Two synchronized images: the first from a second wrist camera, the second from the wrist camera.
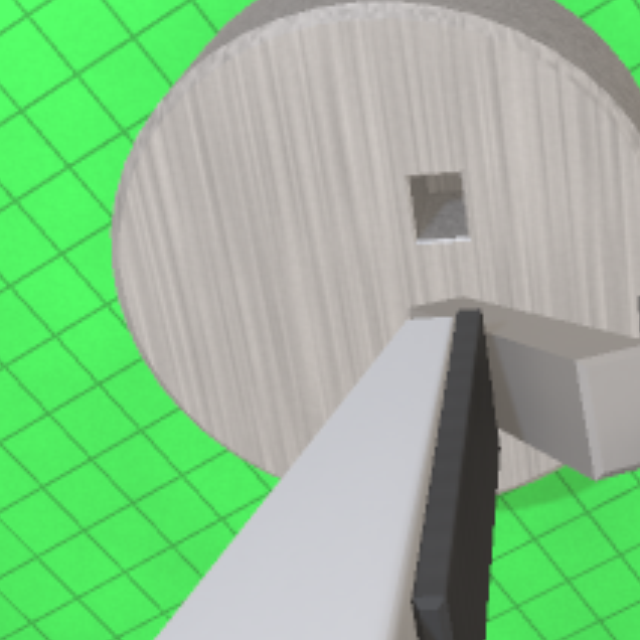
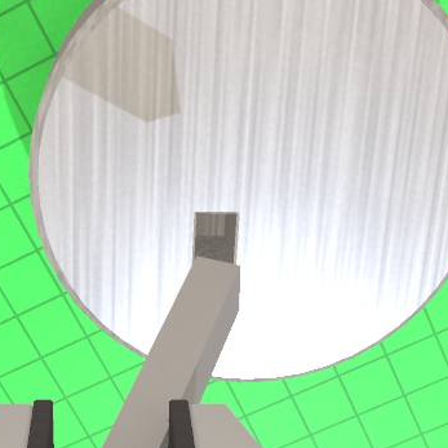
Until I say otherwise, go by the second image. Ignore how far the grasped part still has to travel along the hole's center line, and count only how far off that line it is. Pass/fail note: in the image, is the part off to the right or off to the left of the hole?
Off to the left
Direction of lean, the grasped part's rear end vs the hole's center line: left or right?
Left
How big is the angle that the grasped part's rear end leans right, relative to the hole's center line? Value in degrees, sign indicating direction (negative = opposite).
-28
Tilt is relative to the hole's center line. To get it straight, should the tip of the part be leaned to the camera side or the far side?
Lean it 16° to the far side.
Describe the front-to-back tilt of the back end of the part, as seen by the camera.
Leaning away from the camera
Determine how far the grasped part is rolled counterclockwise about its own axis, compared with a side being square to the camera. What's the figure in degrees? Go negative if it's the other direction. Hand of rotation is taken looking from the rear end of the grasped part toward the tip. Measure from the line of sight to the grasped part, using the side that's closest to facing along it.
17
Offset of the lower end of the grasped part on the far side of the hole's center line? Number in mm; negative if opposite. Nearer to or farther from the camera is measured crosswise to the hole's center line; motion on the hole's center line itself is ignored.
-3.9
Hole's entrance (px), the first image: (438, 208)
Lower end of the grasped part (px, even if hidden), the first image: (440, 340)
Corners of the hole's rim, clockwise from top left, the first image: (408, 178), (460, 174), (468, 238), (417, 241)
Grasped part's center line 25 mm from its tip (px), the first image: (513, 368)
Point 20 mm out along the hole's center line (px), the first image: (421, 289)
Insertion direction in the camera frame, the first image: [0.00, -0.38, 0.92]
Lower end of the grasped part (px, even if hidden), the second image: (219, 280)
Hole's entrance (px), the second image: (215, 240)
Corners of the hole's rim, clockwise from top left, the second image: (196, 213), (237, 214), (233, 266), (194, 265)
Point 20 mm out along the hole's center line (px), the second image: (230, 289)
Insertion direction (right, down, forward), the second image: [0.00, -0.38, 0.92]
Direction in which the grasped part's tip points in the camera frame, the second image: [0.38, -0.67, 0.64]
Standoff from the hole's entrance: 25.0 mm
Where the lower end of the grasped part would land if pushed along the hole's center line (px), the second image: (202, 219)
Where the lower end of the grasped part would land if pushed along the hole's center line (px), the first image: (459, 232)
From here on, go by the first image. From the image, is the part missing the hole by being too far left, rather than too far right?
No
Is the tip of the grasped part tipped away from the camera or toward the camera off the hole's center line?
Away
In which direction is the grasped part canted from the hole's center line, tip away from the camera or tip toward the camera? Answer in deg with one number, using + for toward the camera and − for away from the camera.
-29
